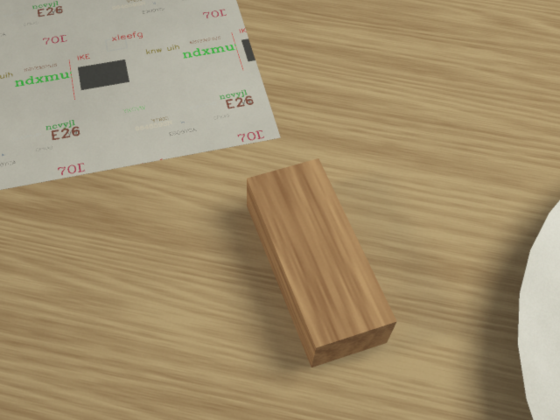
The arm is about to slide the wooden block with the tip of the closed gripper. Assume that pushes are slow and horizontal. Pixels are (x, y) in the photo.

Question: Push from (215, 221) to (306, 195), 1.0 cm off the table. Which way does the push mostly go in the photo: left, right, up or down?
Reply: right

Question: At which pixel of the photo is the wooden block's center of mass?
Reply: (315, 258)

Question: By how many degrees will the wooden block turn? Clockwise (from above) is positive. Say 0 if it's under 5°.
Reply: 33
